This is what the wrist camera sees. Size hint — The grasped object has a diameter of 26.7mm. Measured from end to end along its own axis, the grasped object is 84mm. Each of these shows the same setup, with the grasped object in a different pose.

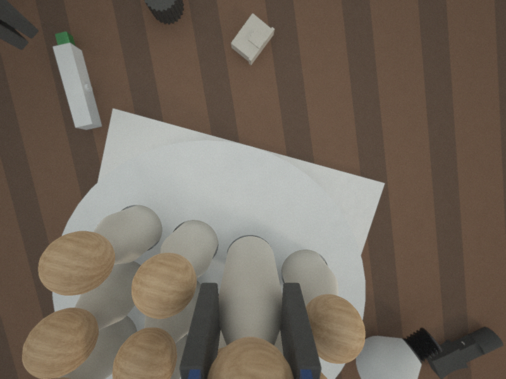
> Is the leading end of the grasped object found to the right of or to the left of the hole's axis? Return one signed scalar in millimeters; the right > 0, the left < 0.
+0.3

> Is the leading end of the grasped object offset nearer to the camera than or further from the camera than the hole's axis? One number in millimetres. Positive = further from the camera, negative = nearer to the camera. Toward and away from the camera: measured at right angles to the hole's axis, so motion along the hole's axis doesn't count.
-3.1

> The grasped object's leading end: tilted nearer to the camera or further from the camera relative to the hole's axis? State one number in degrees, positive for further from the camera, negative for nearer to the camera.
-6

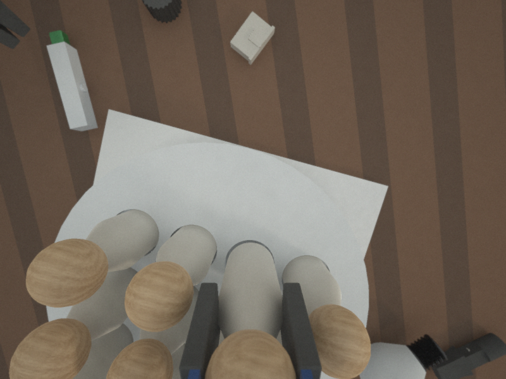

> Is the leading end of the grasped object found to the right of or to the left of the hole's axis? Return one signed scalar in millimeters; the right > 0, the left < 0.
+0.5

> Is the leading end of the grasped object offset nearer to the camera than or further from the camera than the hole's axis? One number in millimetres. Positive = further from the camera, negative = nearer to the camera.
-0.6

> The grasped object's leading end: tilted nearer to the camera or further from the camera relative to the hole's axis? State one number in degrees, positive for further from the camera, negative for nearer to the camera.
0

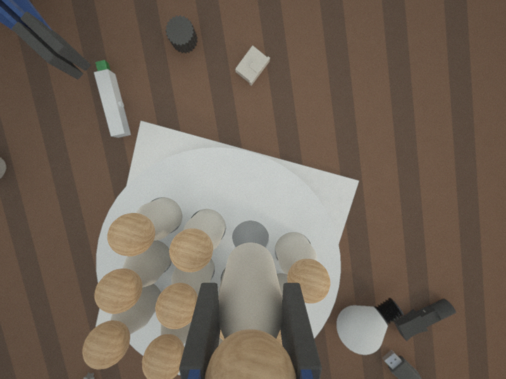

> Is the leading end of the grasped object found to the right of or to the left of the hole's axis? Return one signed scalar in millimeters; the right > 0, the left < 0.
0.0

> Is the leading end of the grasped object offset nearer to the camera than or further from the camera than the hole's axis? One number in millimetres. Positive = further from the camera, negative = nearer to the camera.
0.0

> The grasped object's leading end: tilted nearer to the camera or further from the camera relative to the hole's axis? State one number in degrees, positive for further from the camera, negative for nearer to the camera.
0

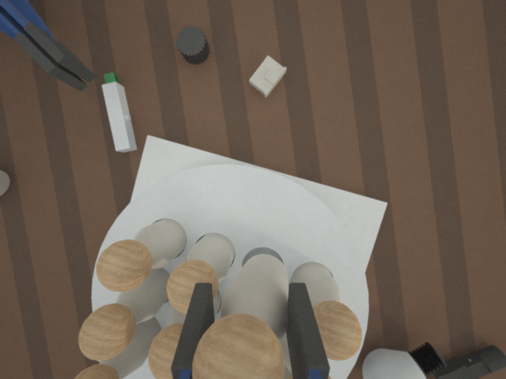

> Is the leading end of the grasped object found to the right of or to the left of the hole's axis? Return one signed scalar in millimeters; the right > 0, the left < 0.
+1.0

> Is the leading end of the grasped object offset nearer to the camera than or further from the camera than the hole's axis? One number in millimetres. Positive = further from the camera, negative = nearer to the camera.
-4.3

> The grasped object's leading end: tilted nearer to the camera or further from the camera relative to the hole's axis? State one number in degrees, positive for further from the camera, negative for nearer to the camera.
+6

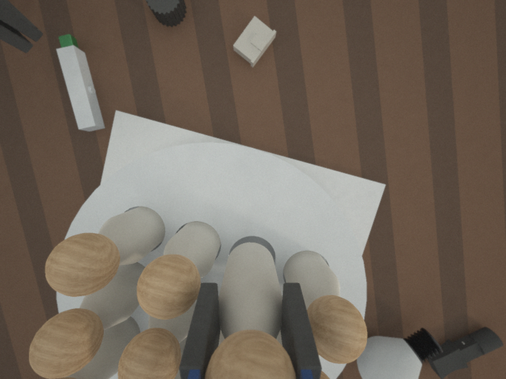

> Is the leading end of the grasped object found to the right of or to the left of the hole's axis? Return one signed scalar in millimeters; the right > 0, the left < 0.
-1.0

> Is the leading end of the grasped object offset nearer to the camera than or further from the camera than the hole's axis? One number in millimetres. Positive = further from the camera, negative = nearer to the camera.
-0.1

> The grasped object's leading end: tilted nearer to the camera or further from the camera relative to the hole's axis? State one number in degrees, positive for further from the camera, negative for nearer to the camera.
0

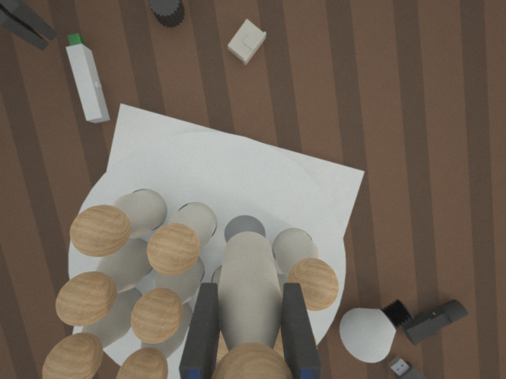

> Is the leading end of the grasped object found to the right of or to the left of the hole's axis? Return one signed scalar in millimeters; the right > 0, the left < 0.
+1.8

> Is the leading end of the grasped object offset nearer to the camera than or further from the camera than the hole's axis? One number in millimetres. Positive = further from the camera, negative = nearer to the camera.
+1.0

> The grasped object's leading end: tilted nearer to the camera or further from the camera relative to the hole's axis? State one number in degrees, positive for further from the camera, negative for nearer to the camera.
-10
